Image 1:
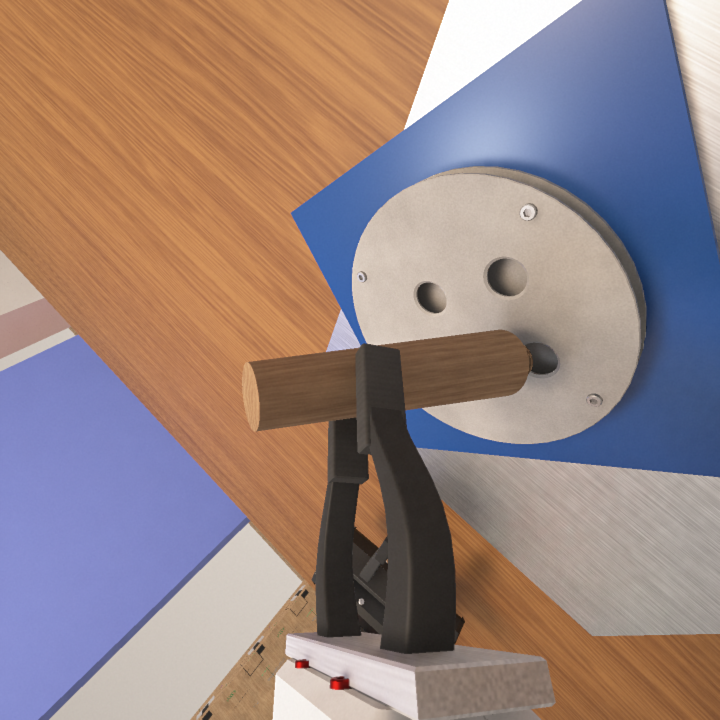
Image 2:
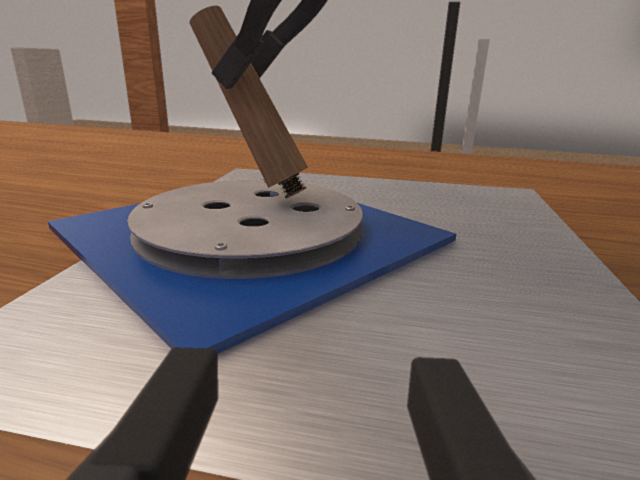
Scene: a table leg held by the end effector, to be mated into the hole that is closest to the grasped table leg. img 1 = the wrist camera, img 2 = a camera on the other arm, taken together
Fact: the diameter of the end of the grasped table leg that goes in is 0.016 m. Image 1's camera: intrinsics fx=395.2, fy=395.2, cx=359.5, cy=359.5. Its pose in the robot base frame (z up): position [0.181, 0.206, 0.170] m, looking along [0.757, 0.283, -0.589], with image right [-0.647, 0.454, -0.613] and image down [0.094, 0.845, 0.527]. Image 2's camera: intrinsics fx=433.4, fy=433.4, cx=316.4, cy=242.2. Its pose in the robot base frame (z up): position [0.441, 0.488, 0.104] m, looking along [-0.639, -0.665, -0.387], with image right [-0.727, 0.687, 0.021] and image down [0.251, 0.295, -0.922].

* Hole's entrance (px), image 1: [536, 360]
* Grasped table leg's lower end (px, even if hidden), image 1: [518, 360]
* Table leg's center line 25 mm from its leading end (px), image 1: [476, 366]
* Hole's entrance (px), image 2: [305, 206]
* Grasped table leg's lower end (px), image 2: [296, 193]
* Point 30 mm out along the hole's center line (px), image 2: [306, 160]
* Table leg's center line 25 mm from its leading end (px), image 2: [277, 157]
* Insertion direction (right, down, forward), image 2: [-0.02, 0.92, 0.39]
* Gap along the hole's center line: 8.3 mm
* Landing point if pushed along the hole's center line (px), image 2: [296, 206]
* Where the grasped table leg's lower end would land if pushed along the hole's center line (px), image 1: [525, 350]

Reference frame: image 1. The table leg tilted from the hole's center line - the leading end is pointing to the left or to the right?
Right

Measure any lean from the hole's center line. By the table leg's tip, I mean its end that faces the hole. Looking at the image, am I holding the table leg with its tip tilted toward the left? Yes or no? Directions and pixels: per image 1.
No

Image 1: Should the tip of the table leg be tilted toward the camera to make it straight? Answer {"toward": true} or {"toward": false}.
{"toward": true}
